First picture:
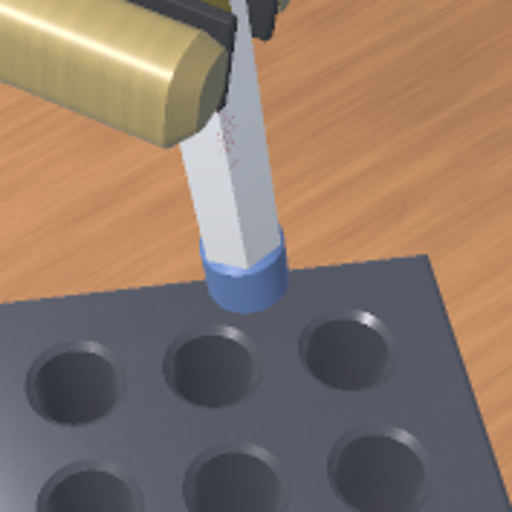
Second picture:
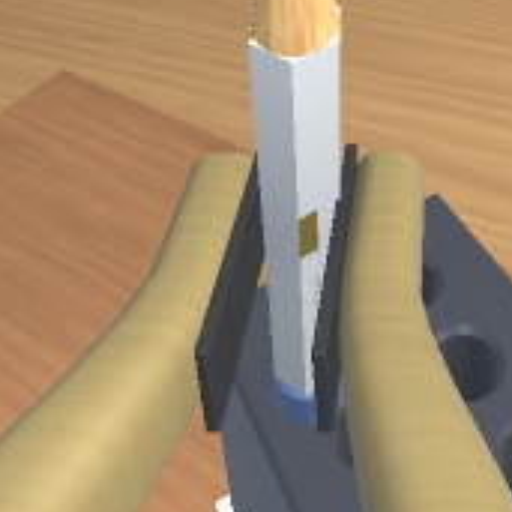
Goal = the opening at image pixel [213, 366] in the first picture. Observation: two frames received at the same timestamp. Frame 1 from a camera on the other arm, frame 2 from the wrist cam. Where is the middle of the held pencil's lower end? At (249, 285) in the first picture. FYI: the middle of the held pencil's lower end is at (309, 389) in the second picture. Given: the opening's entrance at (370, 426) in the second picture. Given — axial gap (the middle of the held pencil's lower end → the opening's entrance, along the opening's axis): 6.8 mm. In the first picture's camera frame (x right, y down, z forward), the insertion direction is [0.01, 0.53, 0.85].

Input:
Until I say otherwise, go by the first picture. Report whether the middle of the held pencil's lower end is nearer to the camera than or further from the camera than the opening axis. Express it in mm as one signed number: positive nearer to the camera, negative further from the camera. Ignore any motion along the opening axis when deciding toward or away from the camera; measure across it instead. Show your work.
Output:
The first picture: leading end at (249, 285), opening at (213, 366)
The second picture: leading end at (309, 389), opening at (370, 426)
Let g be the gap along the axis, d the offset away from the first picture's camera, and s the offset to the right in the first picture
s ≈ 3.6 mm
In the first picture it looks 10.0 mm out along the axis: 0.54 g + 0.84 d - 0.02 s = 10.0
In the second picture it looks 5.0 mm out along the axis: 0.53 g - 0.2 d + 0.82 s = 5.0
Solving: g = 6.8 mm, d = 7.7 mm
Final answer: -7.7

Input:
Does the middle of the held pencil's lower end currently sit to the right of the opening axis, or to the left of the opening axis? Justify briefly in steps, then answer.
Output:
Leading end at (249, 285), opening at (213, 366)
Gap along the axis ≈ 6.8 mm
Pushed straight in, it lands at (246, 317)
Its miss has a component of 29.1 px to the right
Scale that way ≈ 8.07 px/mm
Offset = 29.1 / 8.07 = 3.6 mm
Final answer: right

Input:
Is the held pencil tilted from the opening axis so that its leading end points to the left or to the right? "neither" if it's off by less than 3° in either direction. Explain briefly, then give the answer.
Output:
Leading end at (249, 285)
20 mm back along its center line: (227, 171)
If it were straight, that would be at (260, 171)
The difference has a component of 33.0 px to the left
At about 9.49 px/mm, that's 33.0 / 9.49 = 3.5 mm
Its upper end leans asin(3.5 / 20) = 10° that way, so its leading end points to the right
Final answer: right
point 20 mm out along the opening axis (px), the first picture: (219, 266)
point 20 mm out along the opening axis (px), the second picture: (366, 329)
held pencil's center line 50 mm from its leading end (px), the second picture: (301, 164)
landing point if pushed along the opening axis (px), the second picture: (312, 420)
